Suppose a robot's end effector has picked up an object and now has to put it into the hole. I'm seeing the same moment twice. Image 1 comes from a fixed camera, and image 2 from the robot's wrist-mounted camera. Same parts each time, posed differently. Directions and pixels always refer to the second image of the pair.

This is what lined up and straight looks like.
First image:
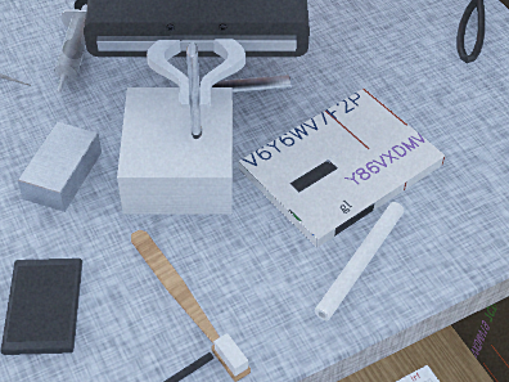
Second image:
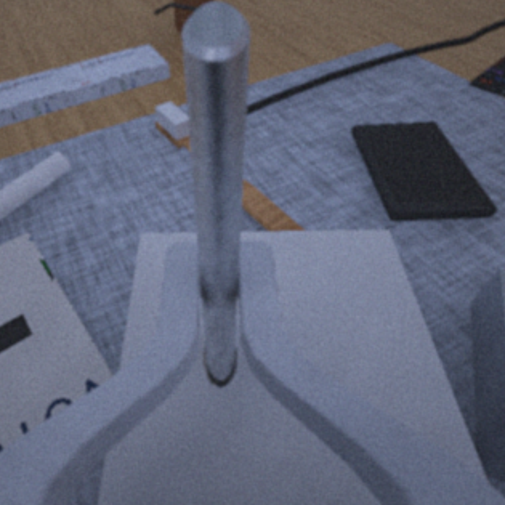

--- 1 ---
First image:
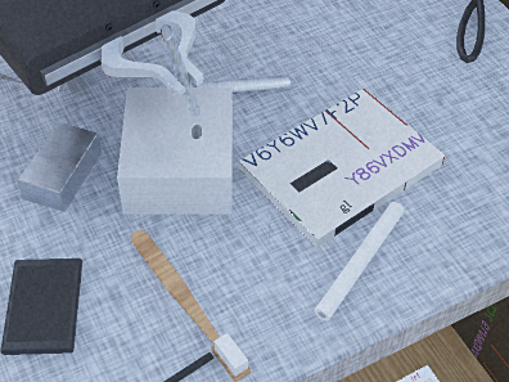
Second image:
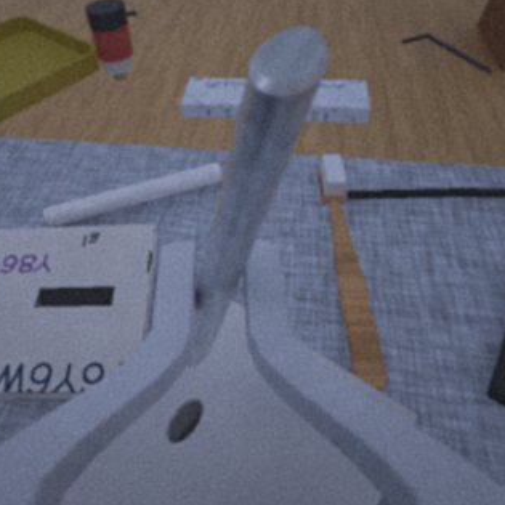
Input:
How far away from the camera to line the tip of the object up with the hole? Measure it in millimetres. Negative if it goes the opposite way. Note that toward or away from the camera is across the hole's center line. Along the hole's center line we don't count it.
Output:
-7

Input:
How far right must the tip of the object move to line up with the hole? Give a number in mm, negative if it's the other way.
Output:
-8

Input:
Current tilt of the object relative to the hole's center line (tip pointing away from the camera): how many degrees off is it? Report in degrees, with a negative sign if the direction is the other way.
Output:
+6

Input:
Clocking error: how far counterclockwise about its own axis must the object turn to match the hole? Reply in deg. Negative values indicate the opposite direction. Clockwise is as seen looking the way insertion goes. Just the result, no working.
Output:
-12
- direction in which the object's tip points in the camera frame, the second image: [-0.11, 0.58, 0.80]

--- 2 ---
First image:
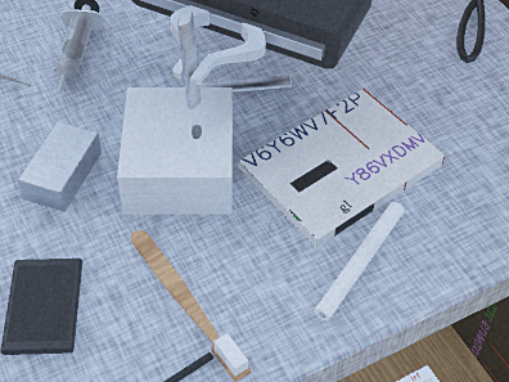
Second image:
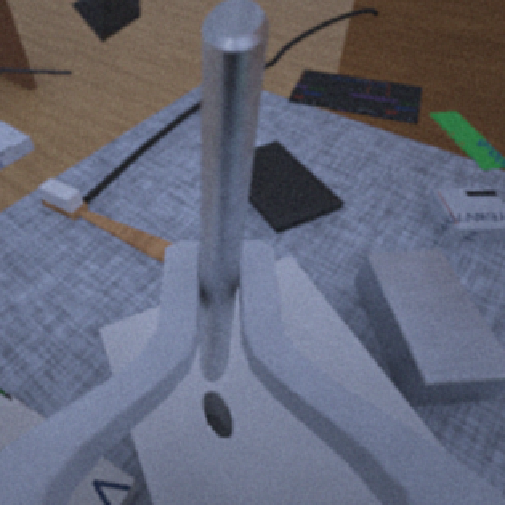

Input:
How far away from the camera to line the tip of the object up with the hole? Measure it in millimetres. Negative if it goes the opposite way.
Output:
-3

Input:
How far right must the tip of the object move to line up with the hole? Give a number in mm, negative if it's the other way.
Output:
+1

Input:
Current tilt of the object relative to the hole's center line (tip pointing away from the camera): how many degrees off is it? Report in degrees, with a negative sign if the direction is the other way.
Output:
-1

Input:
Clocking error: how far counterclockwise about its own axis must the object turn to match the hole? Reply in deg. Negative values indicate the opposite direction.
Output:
+32
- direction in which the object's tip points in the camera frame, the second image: [0.01, 0.68, 0.73]
